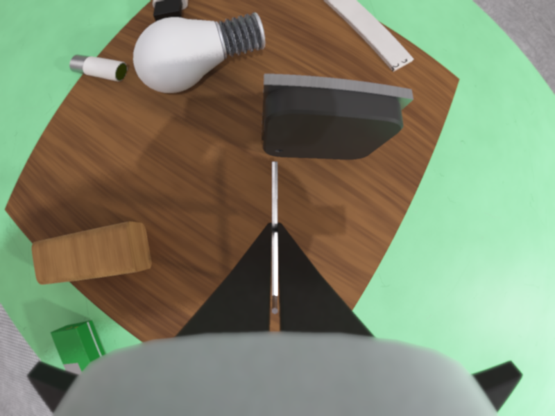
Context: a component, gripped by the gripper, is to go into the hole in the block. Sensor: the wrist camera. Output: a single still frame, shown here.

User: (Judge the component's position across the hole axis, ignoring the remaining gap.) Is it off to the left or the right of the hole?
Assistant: left

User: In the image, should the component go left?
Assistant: No

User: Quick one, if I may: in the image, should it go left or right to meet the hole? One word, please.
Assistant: right

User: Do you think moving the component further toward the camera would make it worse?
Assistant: Yes

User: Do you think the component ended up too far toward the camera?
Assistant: Yes

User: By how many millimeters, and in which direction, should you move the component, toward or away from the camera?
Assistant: 2.9 mm away from the camera

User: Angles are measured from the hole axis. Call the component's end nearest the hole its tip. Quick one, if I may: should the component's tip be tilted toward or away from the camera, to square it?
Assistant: Away

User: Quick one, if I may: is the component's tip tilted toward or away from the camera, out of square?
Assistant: Toward

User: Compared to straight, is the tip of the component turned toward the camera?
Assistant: Yes
